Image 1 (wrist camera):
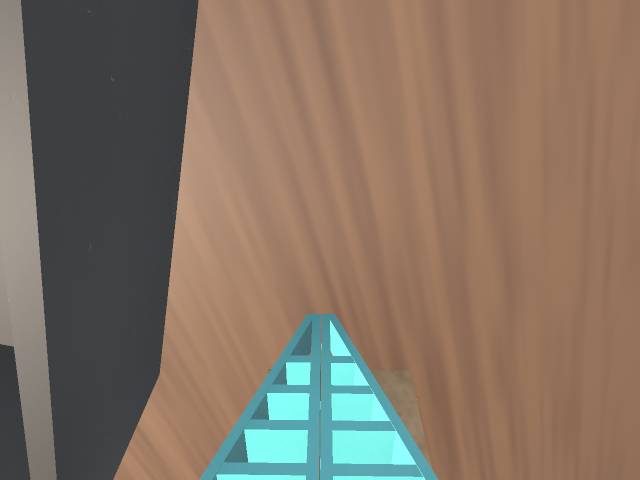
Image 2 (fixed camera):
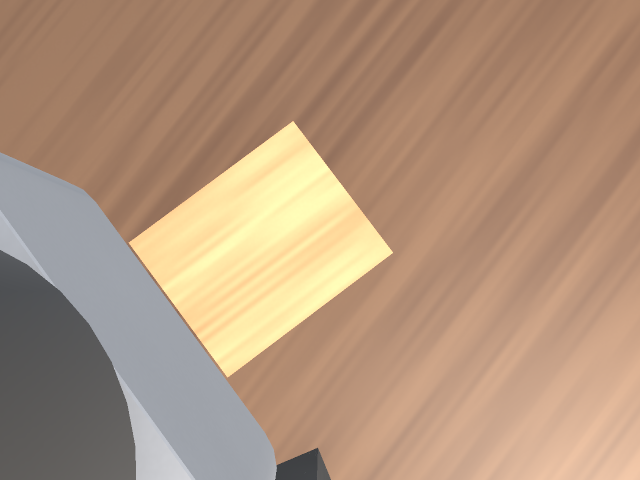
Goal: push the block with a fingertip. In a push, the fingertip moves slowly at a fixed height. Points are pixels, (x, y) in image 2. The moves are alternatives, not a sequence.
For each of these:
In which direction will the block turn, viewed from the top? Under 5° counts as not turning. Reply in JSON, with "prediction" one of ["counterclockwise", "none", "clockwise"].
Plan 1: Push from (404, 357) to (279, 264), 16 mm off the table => {"prediction": "none"}
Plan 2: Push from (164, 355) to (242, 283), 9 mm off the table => {"prediction": "none"}
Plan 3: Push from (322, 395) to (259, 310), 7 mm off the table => {"prediction": "clockwise"}
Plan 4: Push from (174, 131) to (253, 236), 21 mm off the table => {"prediction": "none"}
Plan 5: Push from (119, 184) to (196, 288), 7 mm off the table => {"prediction": "counterclockwise"}
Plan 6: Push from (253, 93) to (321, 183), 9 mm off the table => {"prediction": "clockwise"}
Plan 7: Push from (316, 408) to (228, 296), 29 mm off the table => {"prediction": "clockwise"}
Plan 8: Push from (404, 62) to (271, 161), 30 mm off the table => {"prediction": "counterclockwise"}
